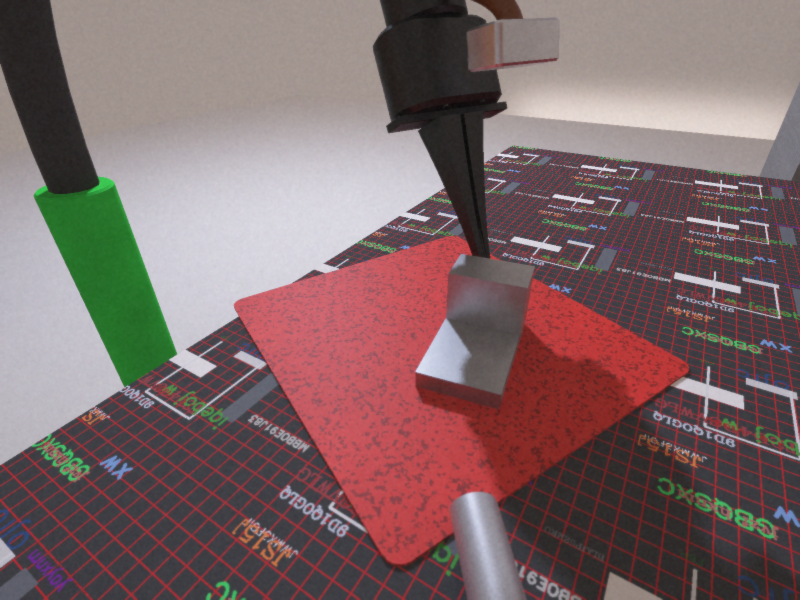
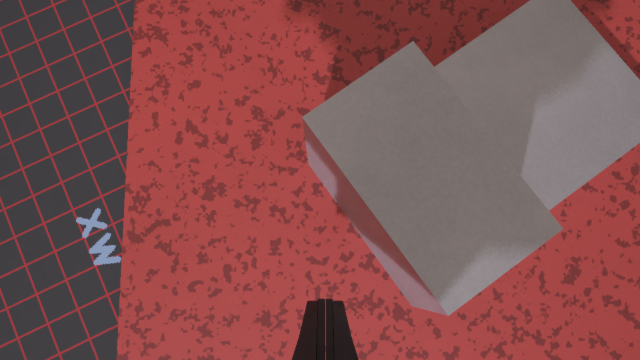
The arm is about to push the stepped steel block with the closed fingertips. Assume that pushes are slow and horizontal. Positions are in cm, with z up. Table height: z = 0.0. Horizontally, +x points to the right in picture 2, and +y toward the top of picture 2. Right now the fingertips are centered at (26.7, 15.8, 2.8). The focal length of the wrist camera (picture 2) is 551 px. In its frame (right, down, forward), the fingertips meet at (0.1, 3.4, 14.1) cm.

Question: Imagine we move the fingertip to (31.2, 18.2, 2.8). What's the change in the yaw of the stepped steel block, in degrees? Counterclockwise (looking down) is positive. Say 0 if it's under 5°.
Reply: 28
